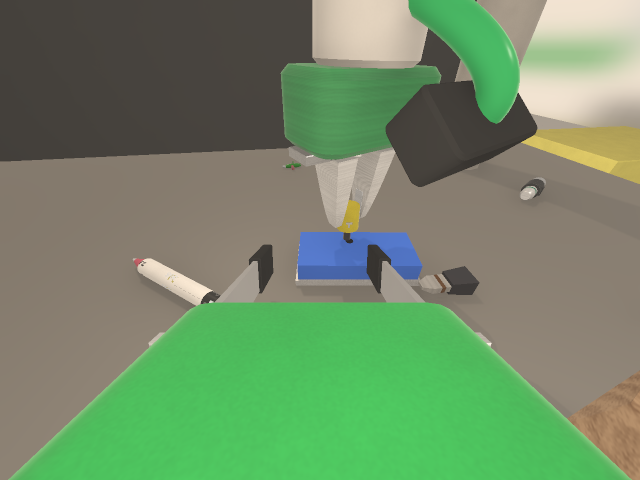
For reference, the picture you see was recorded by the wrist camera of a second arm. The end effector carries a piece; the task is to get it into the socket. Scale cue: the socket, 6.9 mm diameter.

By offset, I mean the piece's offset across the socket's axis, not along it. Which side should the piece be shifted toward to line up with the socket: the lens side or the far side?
the lens side

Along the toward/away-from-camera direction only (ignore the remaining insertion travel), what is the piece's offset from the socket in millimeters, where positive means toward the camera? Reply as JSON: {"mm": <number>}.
{"mm": -2.8}

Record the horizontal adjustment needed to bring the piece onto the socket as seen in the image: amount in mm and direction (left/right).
2.6 mm right

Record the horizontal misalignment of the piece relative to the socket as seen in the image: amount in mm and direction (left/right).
2.6 mm left
